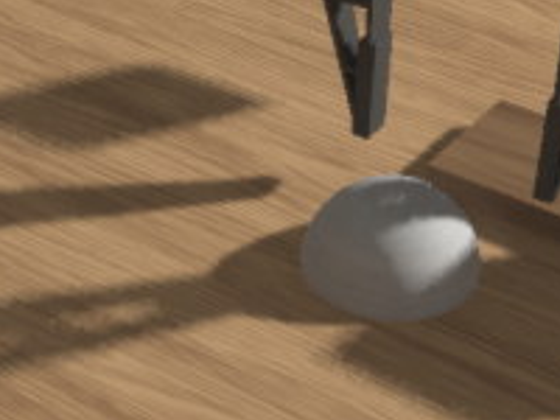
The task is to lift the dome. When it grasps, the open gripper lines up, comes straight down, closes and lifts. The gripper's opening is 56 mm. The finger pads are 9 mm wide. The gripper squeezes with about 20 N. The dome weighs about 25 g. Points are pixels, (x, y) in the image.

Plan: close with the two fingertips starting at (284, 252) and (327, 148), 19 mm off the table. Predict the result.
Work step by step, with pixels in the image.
Way in: clear.
Between the pads: nothing. They close 3 mm to the side of it.
Answer: The fingers miss it, and close on air.
